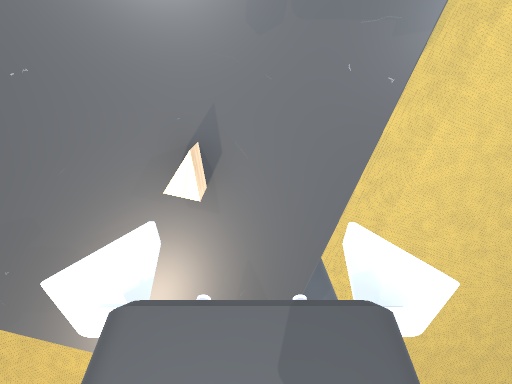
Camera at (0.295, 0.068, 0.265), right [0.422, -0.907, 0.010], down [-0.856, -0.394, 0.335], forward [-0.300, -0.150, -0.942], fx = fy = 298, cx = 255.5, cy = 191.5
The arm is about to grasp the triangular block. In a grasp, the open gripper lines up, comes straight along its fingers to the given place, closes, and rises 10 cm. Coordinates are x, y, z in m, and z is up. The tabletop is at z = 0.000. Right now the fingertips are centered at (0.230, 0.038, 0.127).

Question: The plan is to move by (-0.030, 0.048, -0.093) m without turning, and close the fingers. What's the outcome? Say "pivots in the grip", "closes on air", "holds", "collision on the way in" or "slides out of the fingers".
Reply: holds

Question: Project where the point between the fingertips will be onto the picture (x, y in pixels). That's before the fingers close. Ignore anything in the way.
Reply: (183, 187)

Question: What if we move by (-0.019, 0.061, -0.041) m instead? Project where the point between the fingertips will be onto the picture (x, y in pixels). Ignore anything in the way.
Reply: (152, 191)

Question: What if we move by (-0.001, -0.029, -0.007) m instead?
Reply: (298, 247)

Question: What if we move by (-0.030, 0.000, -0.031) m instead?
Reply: (233, 248)

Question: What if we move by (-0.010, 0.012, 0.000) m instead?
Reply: (223, 240)

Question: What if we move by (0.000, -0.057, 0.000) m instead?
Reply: (346, 271)

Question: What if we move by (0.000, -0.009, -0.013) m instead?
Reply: (266, 227)

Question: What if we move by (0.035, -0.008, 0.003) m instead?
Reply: (298, 182)
